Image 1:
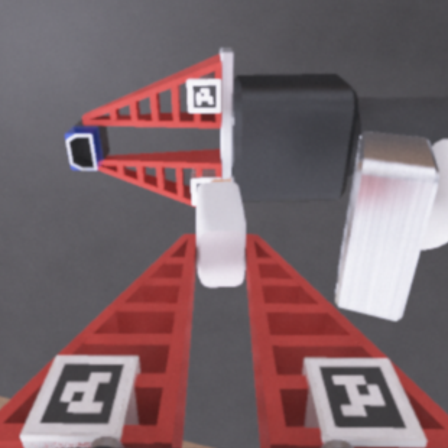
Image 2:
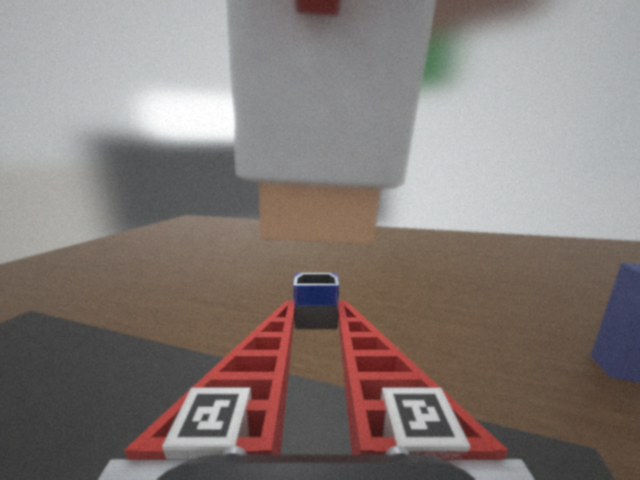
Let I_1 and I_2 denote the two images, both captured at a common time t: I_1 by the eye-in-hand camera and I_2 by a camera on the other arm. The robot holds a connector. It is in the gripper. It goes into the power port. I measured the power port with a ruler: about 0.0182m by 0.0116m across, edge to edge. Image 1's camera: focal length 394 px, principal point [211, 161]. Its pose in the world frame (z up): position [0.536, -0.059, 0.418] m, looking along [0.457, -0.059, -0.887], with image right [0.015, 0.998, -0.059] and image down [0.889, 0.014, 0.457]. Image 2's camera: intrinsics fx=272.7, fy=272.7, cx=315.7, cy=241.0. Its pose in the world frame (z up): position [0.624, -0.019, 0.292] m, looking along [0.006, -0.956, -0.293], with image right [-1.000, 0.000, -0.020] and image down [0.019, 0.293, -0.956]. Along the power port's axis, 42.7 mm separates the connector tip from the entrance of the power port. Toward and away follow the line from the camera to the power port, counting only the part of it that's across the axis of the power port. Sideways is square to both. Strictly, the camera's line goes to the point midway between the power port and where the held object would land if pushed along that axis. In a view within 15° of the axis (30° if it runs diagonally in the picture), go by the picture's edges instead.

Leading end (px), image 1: [217, 198]
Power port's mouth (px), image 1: [81, 152]
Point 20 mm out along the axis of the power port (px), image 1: [66, 170]
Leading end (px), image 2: [317, 230]
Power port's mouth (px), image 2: [316, 278]
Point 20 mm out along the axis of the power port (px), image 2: [316, 238]
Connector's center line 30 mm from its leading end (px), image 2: [328, 23]
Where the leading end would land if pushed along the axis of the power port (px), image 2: [316, 416]
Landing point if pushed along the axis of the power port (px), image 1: [221, 154]

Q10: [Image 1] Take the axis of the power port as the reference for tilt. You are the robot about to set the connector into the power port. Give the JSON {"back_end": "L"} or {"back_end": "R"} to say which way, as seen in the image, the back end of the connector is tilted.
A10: {"back_end": "R"}

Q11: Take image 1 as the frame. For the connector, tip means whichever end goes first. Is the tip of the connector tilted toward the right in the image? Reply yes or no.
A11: no

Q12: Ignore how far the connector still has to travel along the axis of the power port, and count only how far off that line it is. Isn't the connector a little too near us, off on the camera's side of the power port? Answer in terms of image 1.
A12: Yes

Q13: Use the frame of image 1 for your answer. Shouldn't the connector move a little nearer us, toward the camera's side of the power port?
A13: No

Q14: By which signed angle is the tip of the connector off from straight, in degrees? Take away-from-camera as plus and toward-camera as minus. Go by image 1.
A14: +5°

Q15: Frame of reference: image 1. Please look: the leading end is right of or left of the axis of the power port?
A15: Right

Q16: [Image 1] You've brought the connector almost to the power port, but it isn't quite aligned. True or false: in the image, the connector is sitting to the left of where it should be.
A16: False

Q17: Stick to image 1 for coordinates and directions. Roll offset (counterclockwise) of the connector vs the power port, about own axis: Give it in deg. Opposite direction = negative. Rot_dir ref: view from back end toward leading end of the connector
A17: 0
